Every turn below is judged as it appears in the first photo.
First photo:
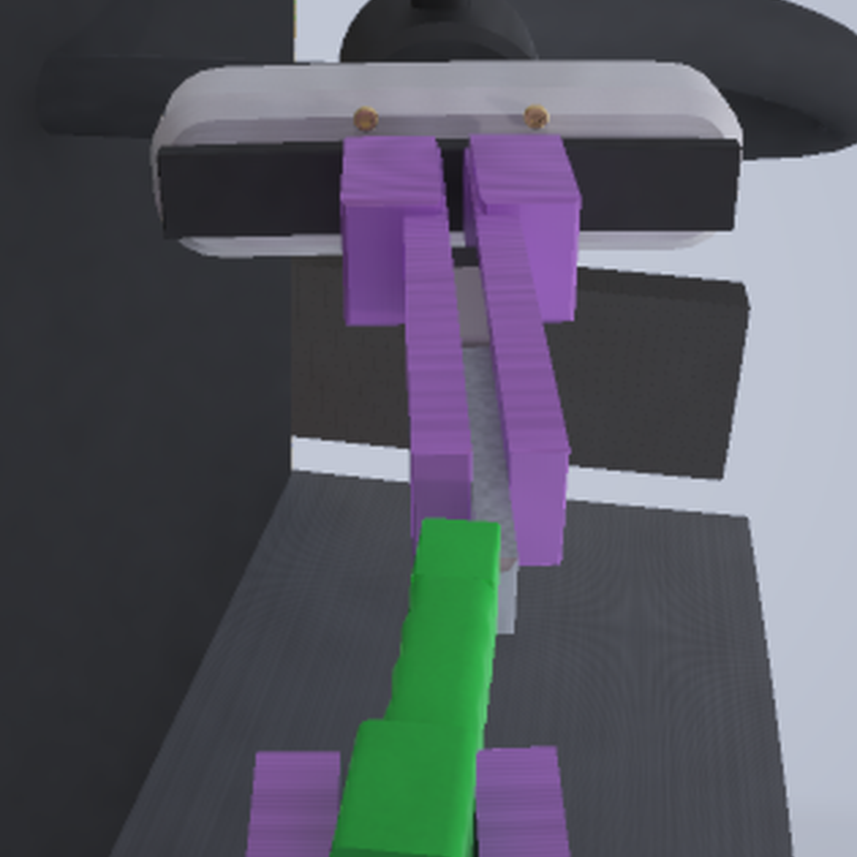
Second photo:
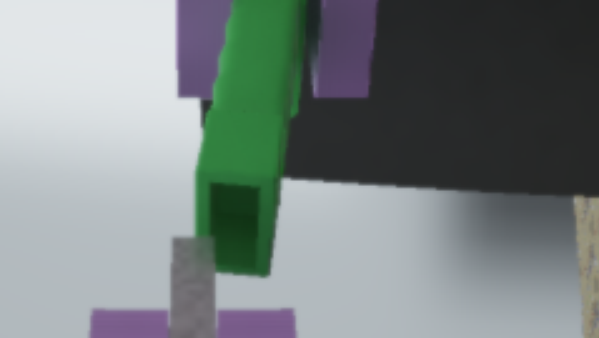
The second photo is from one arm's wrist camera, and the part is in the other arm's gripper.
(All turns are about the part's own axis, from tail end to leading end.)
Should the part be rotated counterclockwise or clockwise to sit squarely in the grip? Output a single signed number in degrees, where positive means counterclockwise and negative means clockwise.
0

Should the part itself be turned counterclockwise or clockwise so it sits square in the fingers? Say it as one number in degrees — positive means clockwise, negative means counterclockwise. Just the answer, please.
0

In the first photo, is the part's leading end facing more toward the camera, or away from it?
Away
